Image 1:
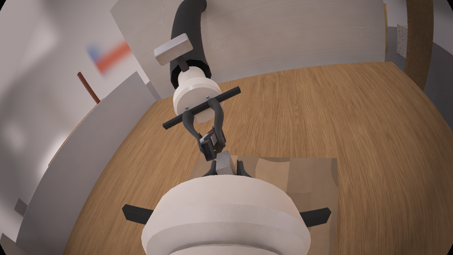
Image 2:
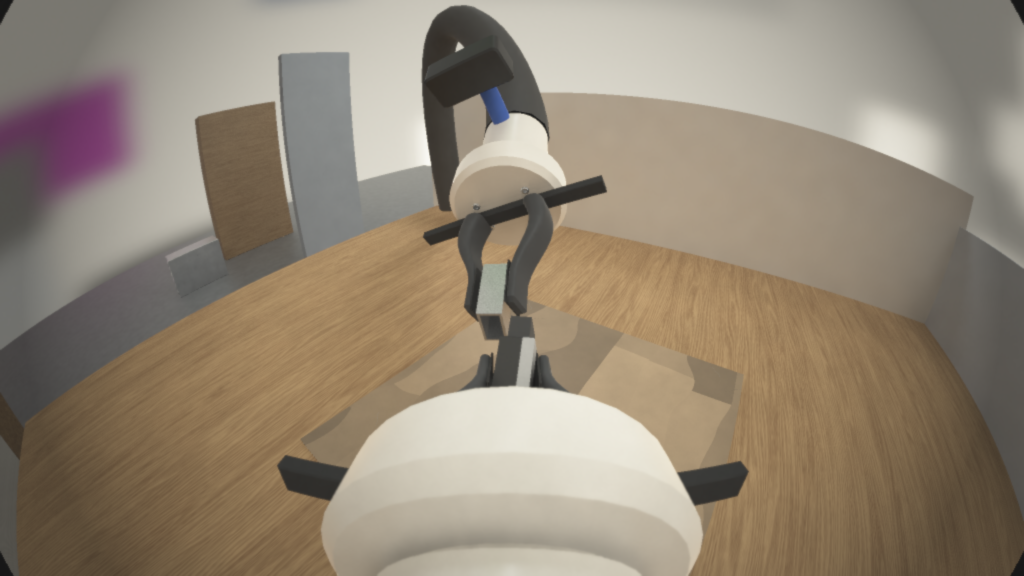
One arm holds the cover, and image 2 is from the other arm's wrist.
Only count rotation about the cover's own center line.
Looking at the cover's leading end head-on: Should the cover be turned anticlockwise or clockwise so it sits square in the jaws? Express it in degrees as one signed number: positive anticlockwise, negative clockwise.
19.6
